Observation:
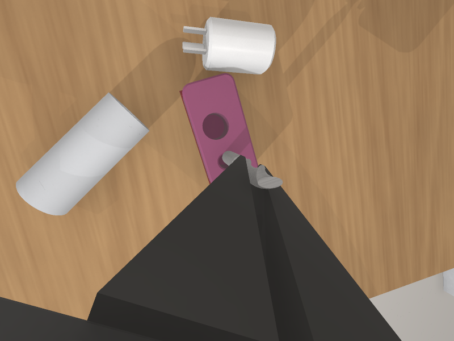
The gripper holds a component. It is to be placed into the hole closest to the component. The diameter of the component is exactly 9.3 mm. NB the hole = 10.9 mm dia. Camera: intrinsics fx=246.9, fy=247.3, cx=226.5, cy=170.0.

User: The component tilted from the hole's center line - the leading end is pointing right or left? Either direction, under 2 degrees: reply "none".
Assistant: none
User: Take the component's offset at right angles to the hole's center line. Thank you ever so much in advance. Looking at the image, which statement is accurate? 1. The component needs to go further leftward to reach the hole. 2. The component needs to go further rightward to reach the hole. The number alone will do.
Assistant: 1
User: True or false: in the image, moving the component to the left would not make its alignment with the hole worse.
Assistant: True
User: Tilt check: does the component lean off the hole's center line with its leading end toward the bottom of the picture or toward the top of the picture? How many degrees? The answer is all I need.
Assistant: 0 degrees
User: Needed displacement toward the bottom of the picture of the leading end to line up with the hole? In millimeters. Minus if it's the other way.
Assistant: 2.9
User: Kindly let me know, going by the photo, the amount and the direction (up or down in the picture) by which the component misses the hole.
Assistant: Up, 2.9 mm
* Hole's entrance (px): (226, 161)
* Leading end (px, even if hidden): (228, 157)
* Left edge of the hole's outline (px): (218, 161)
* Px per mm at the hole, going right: 1.4
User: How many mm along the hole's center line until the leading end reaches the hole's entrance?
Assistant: Can't tell exactly from nearly end-on: roughly 0 to 16 mm. A side view would settle it.
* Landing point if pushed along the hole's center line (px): (228, 157)
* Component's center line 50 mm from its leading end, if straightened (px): (244, 167)
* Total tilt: 0 degrees
